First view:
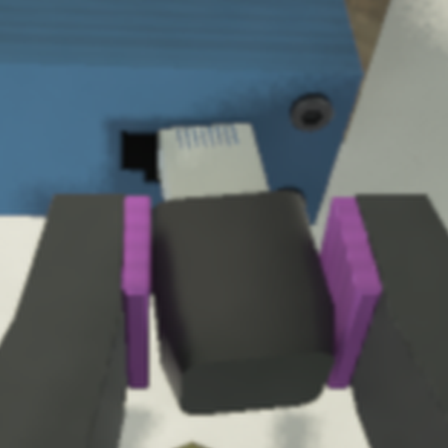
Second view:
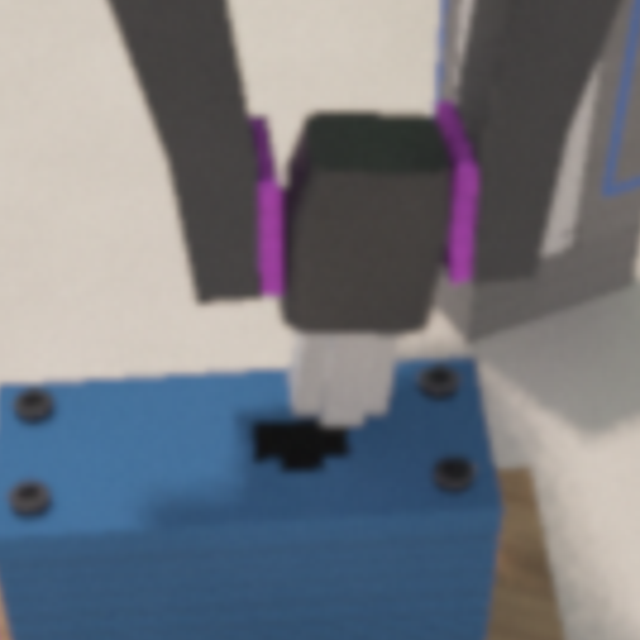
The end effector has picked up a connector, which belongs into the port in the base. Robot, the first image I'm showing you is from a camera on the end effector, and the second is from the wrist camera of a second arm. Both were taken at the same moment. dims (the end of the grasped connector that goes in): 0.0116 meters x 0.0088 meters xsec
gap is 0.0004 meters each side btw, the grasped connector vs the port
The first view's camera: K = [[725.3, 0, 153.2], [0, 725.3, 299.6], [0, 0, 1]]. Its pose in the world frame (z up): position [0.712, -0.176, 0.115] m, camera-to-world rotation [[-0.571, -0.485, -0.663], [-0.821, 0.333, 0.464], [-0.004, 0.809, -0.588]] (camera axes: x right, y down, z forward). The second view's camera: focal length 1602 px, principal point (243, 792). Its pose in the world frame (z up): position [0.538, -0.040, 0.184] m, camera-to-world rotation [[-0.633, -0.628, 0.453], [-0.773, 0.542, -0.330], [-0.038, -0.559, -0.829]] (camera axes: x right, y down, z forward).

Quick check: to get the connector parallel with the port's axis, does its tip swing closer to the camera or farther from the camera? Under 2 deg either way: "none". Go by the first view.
none

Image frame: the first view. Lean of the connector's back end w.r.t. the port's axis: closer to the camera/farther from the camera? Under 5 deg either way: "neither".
neither

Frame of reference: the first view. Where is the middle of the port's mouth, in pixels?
(164, 152)

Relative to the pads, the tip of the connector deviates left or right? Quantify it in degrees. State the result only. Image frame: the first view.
left, 6.0 deg

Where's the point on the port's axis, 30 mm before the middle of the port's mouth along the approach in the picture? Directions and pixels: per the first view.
(165, 334)

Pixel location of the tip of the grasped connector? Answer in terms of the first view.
(203, 145)

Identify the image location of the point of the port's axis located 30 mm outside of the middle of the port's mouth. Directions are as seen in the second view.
(298, 240)

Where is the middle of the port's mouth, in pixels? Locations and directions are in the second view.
(300, 439)

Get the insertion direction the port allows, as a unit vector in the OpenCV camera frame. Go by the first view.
[0.00, -0.81, 0.59]

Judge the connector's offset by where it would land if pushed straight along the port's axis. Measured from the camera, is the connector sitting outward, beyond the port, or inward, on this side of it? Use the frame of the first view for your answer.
Inward

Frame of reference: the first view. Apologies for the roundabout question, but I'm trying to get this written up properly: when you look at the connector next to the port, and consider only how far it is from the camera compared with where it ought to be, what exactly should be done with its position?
Move it farther from the camera

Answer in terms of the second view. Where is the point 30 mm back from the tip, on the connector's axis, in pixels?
(368, 191)

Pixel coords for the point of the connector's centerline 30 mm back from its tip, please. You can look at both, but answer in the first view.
(243, 335)

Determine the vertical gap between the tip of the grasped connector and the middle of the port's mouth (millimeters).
3.0 mm

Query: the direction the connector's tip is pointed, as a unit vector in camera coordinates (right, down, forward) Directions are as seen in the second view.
[-0.07, 0.56, 0.82]

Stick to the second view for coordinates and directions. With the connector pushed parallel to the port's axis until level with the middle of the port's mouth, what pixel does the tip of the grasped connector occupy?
(336, 414)

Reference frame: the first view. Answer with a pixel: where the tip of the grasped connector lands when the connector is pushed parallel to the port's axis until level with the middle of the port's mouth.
(202, 130)

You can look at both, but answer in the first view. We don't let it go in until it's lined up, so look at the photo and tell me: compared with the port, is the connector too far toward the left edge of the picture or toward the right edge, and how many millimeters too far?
Toward the right edge, 5.2 mm

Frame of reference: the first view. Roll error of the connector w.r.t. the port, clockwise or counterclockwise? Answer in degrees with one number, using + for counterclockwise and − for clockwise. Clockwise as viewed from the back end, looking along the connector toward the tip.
2.1

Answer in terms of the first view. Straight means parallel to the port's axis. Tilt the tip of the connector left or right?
Right

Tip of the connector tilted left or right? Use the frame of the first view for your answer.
Left

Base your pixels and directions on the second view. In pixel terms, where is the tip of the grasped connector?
(336, 396)

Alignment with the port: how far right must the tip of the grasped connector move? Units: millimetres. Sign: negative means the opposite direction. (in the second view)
-4.6

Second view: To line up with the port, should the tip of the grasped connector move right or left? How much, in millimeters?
left, 4.6 mm
